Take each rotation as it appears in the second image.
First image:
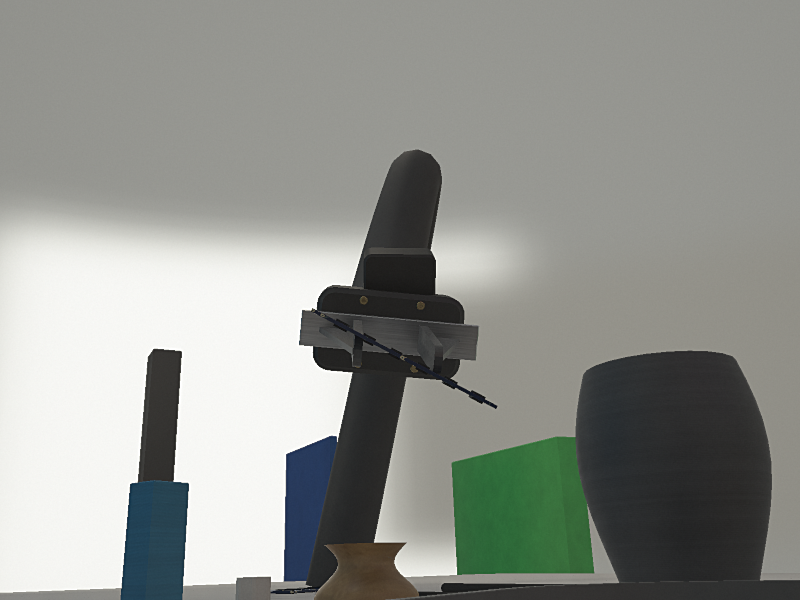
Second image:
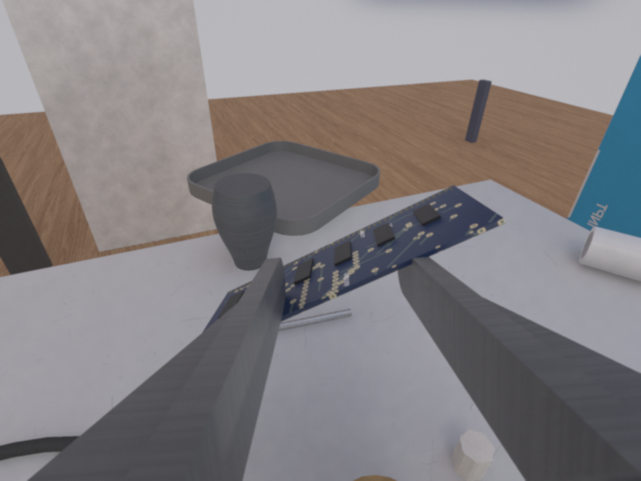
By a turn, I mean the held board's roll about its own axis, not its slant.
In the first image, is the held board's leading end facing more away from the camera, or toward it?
Toward

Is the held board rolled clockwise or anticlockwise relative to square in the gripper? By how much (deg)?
Anticlockwise, 23 degrees

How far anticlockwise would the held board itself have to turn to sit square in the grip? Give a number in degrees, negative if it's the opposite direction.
-23
